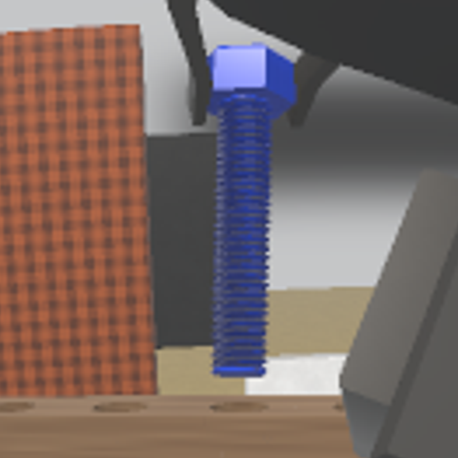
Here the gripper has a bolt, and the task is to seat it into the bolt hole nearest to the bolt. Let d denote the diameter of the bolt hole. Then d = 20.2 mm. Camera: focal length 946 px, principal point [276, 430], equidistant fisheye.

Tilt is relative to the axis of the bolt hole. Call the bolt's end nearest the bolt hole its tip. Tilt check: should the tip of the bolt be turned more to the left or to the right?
right

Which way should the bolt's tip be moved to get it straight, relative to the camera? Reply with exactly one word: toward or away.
away

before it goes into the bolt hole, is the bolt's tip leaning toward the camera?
yes

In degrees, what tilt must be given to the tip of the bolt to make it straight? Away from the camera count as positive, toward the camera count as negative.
+15°
